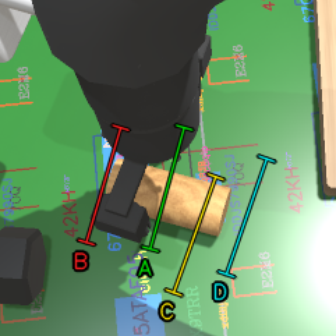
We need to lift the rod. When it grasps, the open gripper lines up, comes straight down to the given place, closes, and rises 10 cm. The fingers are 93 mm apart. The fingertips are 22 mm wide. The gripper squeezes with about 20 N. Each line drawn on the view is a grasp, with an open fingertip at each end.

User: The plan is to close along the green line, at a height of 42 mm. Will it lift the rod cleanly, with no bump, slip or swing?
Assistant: No.
